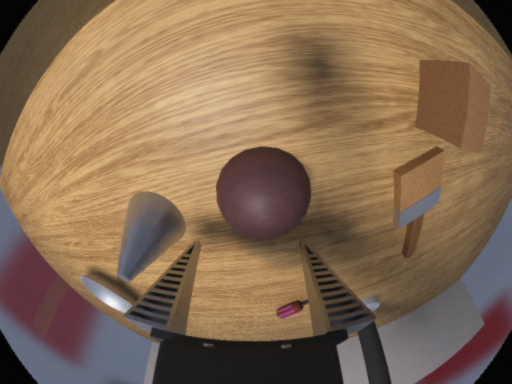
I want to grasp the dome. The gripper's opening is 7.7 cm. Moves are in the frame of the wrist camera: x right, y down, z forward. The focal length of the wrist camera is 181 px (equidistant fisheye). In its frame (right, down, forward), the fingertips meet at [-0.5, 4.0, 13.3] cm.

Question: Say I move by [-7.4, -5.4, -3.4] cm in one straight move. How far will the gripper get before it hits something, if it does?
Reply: About 1.5 cm

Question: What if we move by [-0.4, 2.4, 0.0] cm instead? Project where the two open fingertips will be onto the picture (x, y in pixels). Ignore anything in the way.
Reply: [197, 271] and [292, 272]
